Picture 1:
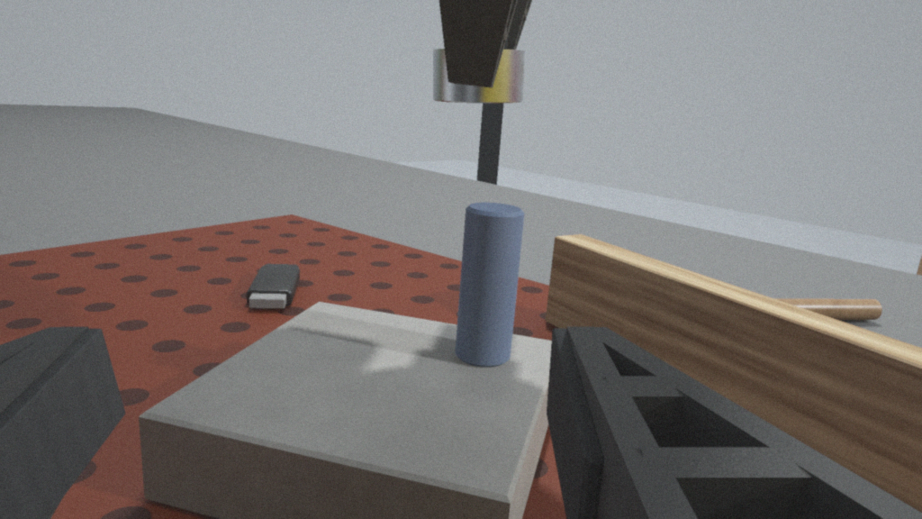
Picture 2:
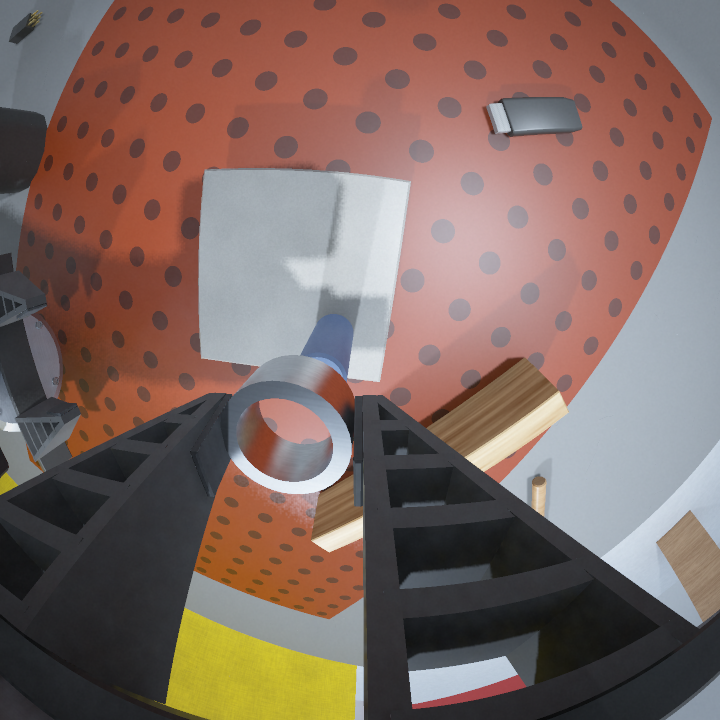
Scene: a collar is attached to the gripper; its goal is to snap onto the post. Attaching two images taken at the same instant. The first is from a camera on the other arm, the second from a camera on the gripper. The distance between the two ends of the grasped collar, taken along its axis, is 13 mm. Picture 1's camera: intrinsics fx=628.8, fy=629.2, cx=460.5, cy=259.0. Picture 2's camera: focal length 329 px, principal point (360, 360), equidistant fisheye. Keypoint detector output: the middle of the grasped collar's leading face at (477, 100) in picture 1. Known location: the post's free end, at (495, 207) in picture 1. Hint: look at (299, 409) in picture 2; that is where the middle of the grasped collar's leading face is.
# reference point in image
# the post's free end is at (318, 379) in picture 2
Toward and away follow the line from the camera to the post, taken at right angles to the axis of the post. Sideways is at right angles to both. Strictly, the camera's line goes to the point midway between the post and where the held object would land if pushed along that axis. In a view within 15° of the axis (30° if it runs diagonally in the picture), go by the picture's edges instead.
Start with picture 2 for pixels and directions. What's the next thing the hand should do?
Tilt the collar's rear end 3° right and 2° farther from the camera, pivoting on its leading end. Move the collar 2.2 mm right and 6.7 mm farther from the camera. Then push it straight on.
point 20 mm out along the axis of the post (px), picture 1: (501, 132)
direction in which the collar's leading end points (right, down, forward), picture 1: [-0.02, 0.96, 0.29]
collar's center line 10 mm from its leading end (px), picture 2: (286, 435)
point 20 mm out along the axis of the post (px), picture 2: (307, 417)
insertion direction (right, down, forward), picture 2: [0.03, -0.39, 0.92]
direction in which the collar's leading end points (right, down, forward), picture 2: [0.06, -0.34, 0.94]
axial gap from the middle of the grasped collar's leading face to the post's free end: 27.7 mm
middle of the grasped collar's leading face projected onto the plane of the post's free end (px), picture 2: (318, 357)
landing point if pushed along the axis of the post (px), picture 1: (470, 204)
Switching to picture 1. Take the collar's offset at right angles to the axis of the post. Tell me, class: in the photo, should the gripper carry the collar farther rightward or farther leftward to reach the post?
It should carry it farther rightward.
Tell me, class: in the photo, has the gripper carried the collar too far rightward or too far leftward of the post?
It has carried it too far leftward.
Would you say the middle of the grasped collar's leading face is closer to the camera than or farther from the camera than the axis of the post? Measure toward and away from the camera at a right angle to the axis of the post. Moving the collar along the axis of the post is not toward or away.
farther
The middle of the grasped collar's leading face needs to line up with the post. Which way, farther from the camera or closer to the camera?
closer
